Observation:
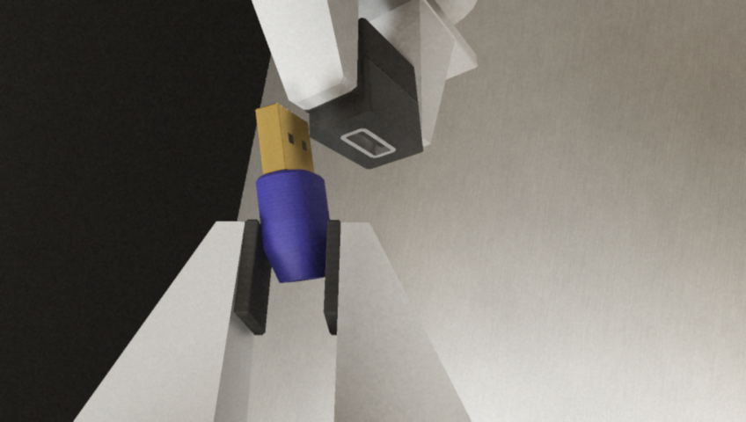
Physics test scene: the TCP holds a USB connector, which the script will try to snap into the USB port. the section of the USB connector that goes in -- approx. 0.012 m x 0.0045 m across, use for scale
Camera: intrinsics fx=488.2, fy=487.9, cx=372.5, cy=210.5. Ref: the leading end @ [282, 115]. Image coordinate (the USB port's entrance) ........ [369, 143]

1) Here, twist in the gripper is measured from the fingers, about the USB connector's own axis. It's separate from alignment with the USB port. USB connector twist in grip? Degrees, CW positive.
-19°
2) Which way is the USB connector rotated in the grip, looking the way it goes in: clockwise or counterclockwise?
counterclockwise
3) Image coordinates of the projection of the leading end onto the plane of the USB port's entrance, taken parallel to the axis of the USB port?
[282, 92]
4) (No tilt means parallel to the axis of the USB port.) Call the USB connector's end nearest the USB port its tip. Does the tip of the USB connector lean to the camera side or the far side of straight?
It leans to the camera side, by 10°.
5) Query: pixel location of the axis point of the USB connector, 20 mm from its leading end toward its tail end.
[296, 222]
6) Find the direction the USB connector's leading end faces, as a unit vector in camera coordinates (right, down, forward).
[-0.15, -0.98, 0.16]
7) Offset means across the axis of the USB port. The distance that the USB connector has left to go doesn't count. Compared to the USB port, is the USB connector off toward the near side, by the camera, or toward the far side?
Toward the near side, 21.6 mm.
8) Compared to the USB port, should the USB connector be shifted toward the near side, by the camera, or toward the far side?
Toward the far side, 21.6 mm.
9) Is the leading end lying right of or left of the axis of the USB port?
Left
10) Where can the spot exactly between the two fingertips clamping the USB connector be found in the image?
[298, 235]
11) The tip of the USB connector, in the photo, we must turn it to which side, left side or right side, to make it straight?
right
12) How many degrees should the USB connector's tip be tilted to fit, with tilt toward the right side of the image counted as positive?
5°
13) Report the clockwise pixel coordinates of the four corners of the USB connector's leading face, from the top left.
[254, 108], [277, 102], [308, 121], [287, 127]
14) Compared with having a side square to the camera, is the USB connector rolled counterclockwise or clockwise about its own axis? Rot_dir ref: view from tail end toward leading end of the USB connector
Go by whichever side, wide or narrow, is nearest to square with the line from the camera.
Counterclockwise
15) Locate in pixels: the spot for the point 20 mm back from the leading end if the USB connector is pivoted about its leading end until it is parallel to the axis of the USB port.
[283, 218]
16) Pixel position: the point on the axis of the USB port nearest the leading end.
[370, 162]
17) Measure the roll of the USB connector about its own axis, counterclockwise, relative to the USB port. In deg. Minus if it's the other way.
-14
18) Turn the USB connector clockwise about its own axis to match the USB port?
No
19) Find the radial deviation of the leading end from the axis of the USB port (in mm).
27.7
